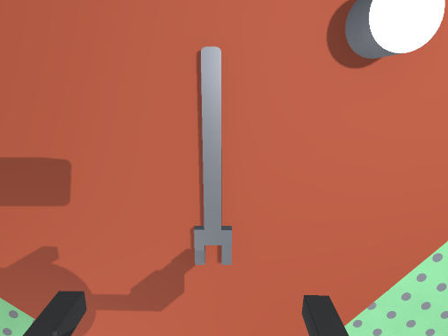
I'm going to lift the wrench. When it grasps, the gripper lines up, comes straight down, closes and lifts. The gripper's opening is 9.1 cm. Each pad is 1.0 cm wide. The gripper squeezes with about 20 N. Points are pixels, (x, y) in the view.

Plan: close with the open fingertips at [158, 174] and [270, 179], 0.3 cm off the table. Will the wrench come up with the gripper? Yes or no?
Yes
